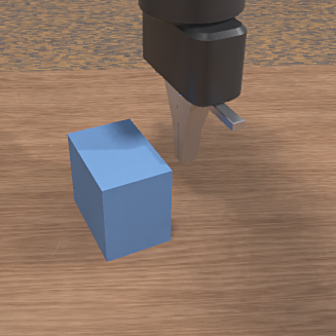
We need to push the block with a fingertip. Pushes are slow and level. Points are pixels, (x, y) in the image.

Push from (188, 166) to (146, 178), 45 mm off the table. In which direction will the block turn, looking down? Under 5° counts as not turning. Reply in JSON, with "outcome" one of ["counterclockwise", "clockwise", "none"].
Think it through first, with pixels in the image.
In the image, it goes mostly left.
The center of mass is at (118, 187). Projected to the push's height, it's at (117, 166).
The push's line passes below the center of mass.
Pushing left, below the center of mass, turns it clockwise.
Answer: {"outcome": "clockwise"}
